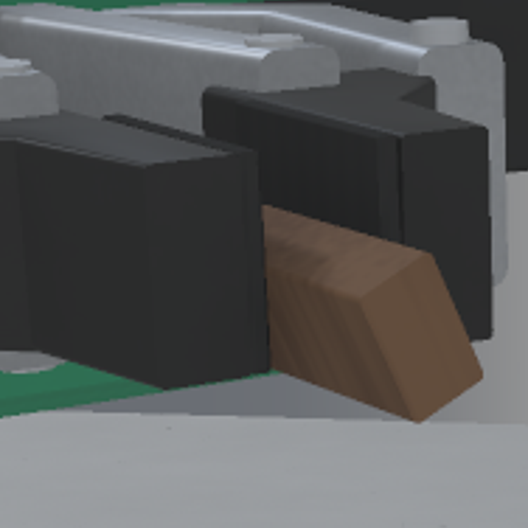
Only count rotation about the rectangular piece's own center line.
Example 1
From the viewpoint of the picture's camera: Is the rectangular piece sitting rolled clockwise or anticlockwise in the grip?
Anticlockwise
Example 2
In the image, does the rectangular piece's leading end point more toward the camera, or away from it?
Toward
